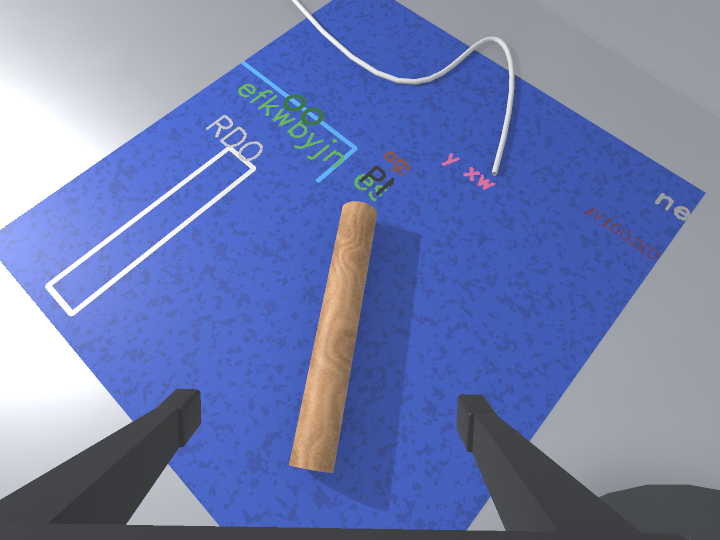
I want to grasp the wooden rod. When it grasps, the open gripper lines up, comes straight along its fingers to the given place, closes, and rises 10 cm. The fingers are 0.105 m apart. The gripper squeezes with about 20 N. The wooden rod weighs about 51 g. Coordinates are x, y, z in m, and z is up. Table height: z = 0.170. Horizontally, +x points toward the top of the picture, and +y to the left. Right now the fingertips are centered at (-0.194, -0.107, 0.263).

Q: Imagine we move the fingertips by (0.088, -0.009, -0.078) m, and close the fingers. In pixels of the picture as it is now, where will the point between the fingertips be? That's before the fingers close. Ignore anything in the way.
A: (352, 281)

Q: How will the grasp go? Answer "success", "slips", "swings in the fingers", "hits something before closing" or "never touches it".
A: success

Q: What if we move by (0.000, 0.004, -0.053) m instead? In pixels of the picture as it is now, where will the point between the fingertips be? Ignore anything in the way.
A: (327, 418)

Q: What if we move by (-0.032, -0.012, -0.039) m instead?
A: (357, 488)
